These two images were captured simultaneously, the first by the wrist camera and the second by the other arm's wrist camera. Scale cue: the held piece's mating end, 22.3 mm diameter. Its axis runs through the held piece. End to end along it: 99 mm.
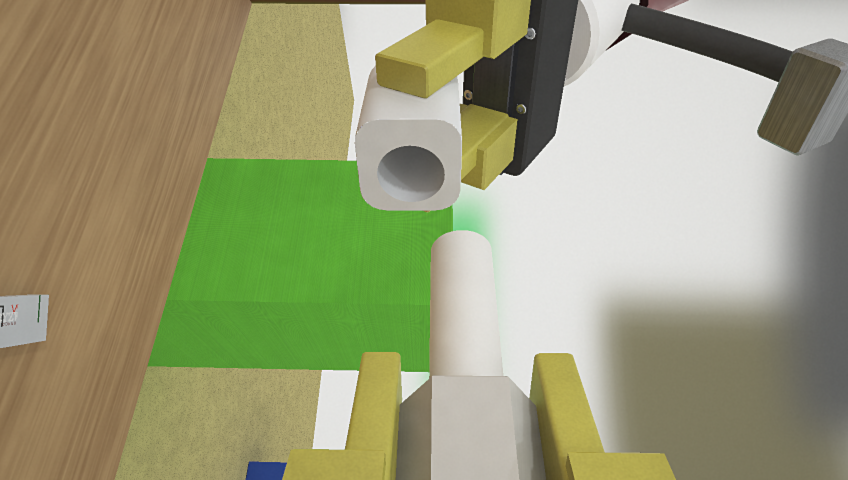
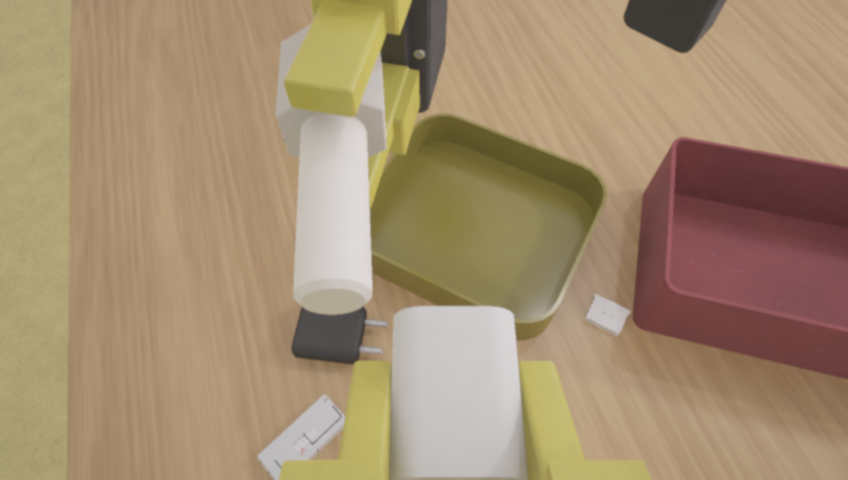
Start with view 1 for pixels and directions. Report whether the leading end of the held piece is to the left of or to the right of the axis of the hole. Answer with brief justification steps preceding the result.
Tip at (460, 247), hole at (410, 175)
Gap along the axis ≈ 0.9 mm
Pushed straight in, it lands at (460, 246)
Its miss has a component of 49.8 px to the right
Scale that way ≈ 2.83 px/mm
Offset = 49.8 / 2.83 = 17.6 mm
=> right

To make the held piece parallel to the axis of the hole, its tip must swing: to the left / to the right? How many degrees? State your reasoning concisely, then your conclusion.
Tip at (460, 247)
50 mm back along its center line: (465, 366)
If it were straight, that would be at (466, 359)
The difference has a component of 0.1 px to the left
At about 3.3 px/mm, that's 0.1 / 3.3 = 0.0 mm
Its tail end leans asin(0.0 / 50) = 0° that way
=> 0 deg

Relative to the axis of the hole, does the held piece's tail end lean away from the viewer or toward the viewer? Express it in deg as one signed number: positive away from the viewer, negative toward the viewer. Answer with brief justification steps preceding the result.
Tip at (460, 247)
50 mm back along its center line: (465, 366)
If it were straight, that would be at (466, 359)
The difference has a component of 8.0 px away from the viewer
At about 1.97 px/mm, that's 8.0 / 1.97 = 4.1 mm
Its tail end leans asin(4.1 / 50) = 5° that way, so its tip points toward the viewer
=> 5

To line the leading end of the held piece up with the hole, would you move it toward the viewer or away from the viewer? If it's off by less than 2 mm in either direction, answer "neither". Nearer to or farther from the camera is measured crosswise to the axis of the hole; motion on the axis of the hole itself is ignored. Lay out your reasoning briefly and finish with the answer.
View 1: tip at (460, 247), hole at (410, 175)
View 2: tip at (333, 302), hole at (443, 327)
Let g be the gap along the axis, d the offset away from view 1's camera, and s the offset to the right in view 1
s ≈ 17.6 mm
In view 1 it looks 25.5 mm out along the axis: 0.57 g + 0.82 d - 0.07 s = 25.5
In view 2 it looks 7.5 mm out along the axis: 0.94 g + 0.01 d + 0.35 s = 7.5
Solving: g = 1.1 mm, d = 31.8 mm
=> toward
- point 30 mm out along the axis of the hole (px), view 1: (407, 233)
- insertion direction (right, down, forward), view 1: [0.02, -0.66, 0.75]
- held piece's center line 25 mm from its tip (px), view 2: (333, 227)
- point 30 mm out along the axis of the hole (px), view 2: (441, 243)
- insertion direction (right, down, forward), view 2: [0.00, 0.87, -0.50]
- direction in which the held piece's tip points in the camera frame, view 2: [0.08, 0.86, -0.50]
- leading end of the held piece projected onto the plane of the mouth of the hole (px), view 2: (332, 304)
